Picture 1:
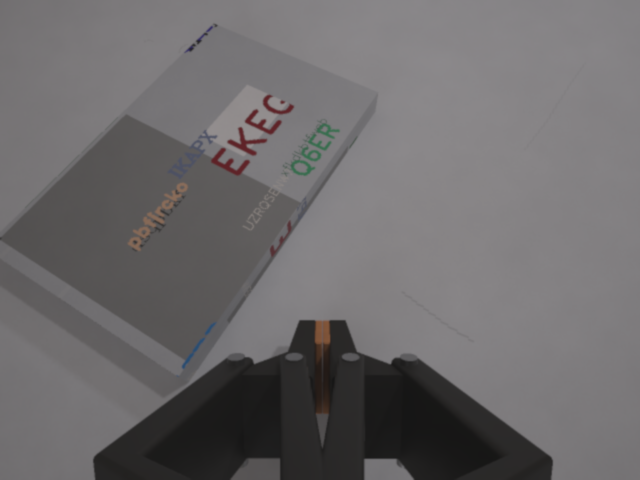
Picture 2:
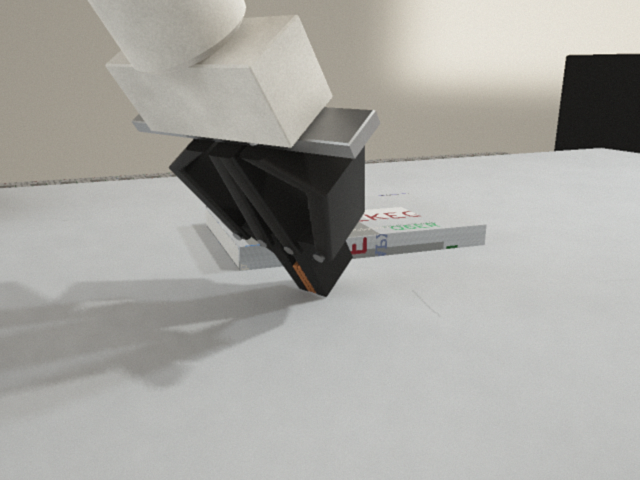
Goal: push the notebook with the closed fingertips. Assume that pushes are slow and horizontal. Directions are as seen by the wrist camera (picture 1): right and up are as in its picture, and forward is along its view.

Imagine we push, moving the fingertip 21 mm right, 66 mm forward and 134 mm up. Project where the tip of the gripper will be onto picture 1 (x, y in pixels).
[363, 49]

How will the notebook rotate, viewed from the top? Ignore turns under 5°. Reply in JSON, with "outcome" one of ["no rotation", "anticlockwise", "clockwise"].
{"outcome": "anticlockwise"}
